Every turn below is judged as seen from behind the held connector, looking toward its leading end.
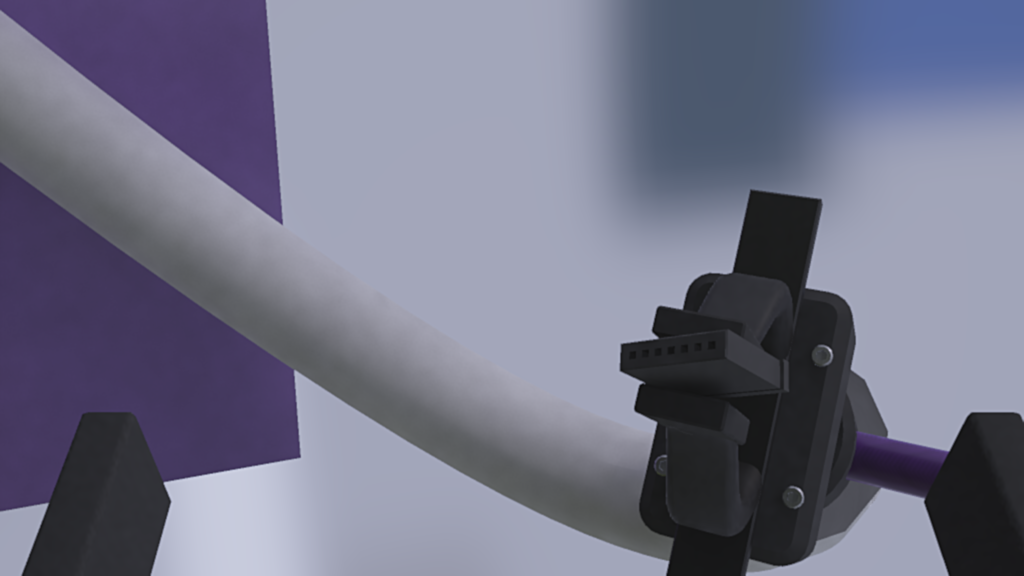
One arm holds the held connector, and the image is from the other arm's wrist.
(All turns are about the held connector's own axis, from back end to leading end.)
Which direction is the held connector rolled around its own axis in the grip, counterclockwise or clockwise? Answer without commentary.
clockwise
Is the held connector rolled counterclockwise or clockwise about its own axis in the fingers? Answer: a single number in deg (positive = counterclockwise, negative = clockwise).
-14
